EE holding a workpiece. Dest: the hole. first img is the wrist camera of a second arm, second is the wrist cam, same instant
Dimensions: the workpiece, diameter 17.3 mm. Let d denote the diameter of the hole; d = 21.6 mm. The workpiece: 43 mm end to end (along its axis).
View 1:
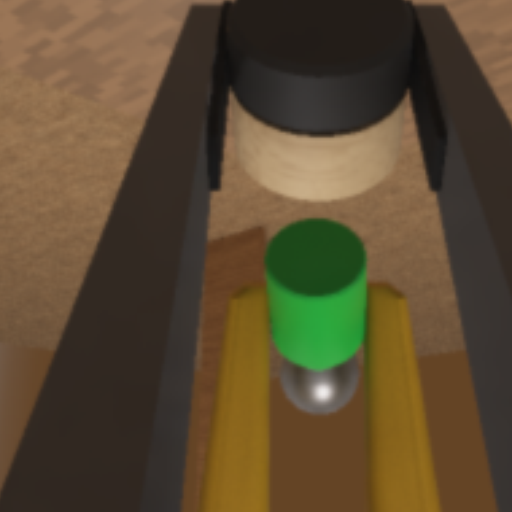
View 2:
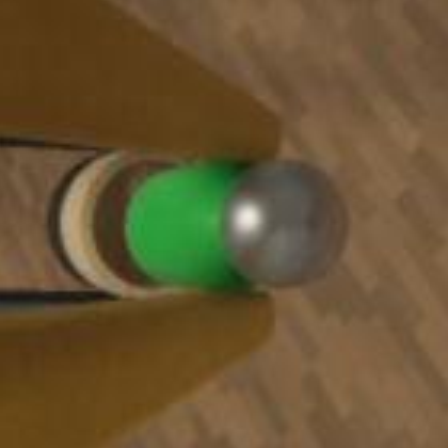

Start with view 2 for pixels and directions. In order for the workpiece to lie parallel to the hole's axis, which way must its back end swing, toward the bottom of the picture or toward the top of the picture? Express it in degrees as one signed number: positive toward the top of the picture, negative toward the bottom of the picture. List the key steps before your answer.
Leading end at (180, 227)
30 mm back along its center line: (265, 224)
If it were straight, that would be at (265, 233)
The difference has a component of 8.5 px toward the top of the picture
At about 8.2 px/mm, that's 8.5 / 8.2 = 1.0 mm
Its back end leans asin(1.0 / 30) = 2° that way, so its leading end points toward the bottom of the picture
Answer: -2
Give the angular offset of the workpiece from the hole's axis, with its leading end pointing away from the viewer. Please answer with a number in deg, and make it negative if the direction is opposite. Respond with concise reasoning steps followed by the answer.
Leading end at (180, 227)
30 mm back along its center line: (265, 224)
If it were straight, that would be at (265, 233)
The difference has a component of 0.7 px toward the viewer
At about 7.46 px/mm, that's 0.7 / 7.46 = 0.1 mm
Its back end leans asin(0.1 / 30) = 0° that way
Answer: 0
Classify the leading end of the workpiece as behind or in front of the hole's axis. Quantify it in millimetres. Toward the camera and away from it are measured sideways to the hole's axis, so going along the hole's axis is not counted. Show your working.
View 2: leading end at (180, 227), hole at (154, 224)
View 1: leading end at (315, 255), hole at (317, 137)
Let g be the gap along the axis, d the offset away from view 2's camera, and s the offset downward in view 2
s ≈ 0.2 mm
In view 2 it looks 3.9 mm out along the axis: 0.32 g + 0.95 d = 3.9
In view 1 it looks 19.7 mm out along the axis: 0.72 g - 0.69 d + 0.06 s = 19.7
Solving: g = 23.6 mm, d = -3.9 mm
Answer: in front, 3.9 mm
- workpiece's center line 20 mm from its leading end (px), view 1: (317, 324)
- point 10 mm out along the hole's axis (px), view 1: (316, 182)
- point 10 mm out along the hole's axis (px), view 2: (174, 225)
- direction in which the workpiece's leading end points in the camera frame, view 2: [-0.37, 0.01, 0.93]
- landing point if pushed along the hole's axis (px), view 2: (131, 224)
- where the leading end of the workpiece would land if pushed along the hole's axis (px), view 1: (317, 156)
